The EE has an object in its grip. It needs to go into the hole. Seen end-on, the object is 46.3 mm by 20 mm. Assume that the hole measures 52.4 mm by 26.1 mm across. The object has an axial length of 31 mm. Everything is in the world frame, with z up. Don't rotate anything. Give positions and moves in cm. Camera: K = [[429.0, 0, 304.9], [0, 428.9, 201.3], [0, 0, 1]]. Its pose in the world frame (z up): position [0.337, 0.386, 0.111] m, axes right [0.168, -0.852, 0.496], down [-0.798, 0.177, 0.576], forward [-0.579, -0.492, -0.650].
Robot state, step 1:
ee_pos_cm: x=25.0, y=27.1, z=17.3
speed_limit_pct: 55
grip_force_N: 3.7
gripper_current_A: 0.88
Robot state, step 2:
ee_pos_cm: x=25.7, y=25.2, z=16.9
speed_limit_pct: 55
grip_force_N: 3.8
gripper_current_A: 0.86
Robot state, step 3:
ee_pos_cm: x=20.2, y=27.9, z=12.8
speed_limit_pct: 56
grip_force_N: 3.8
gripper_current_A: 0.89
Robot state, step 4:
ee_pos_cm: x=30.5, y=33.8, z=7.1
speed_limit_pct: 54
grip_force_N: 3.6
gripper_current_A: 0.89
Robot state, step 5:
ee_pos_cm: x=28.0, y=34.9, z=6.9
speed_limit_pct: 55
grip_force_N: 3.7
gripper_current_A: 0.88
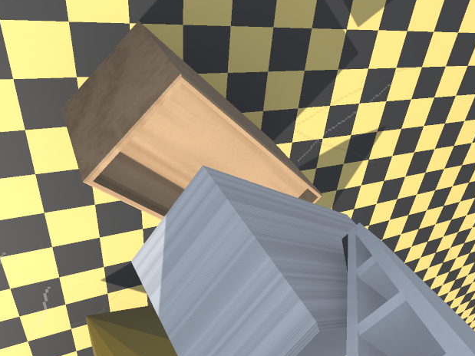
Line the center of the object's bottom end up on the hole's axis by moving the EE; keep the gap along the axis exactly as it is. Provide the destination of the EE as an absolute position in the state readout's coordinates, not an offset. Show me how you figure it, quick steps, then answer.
Now at x=28.0, y=34.9, z=6.9
Move by x=-0.5, y=-0.2, z=0.0
x: 28.0 - 0.5 = 27.5
y: 34.9 - 0.2 = 34.7
z: 6.9 + 0.0 = 6.9
Answer: x=27.5, y=34.7, z=6.9
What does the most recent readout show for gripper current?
0.88 A
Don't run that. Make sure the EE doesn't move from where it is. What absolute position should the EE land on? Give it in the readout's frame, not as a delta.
x=28.0, y=34.9, z=6.9
